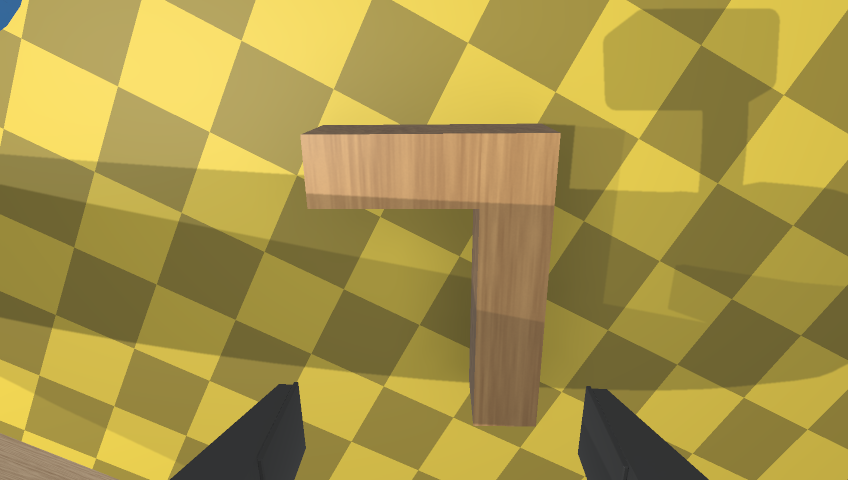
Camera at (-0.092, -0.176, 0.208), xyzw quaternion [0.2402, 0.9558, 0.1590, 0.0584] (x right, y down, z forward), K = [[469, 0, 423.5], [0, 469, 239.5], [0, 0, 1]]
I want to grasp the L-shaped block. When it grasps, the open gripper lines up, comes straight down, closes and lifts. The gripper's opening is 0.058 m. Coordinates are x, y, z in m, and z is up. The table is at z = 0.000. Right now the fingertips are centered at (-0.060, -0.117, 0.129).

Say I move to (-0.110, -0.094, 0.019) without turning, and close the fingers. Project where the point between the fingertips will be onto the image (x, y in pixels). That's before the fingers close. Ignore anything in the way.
(569, 234)

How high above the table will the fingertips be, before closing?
0.019 m

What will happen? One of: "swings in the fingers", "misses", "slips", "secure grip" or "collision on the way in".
collision on the way in

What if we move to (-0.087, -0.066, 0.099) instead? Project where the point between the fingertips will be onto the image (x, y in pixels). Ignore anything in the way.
(606, 438)

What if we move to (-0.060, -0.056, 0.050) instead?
(511, 392)
